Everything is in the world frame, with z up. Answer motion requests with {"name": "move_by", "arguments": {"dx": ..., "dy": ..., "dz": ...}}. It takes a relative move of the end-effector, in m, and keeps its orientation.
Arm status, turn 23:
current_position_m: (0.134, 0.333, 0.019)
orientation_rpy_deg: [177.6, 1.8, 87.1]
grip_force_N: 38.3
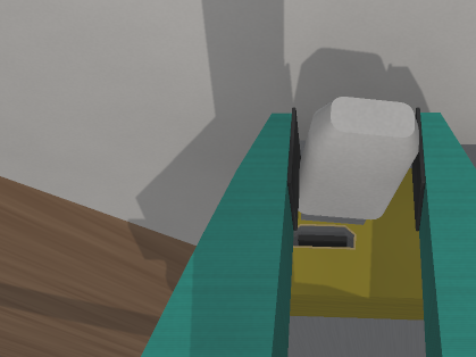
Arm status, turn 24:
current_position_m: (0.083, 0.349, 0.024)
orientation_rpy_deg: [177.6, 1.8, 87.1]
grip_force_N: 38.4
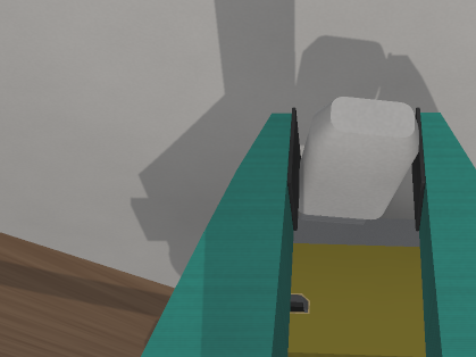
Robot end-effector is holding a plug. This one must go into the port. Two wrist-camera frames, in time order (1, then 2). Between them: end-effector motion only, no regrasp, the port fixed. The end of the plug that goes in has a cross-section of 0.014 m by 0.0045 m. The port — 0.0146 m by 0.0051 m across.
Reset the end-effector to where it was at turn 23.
{"name": "move_by", "arguments": {"dx": 0.051, "dy": -0.016, "dz": -0.005}}
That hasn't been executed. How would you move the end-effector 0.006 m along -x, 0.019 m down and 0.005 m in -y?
{"name": "move_by", "arguments": {"dx": -0.006, "dy": -0.005, "dz": -0.019}}
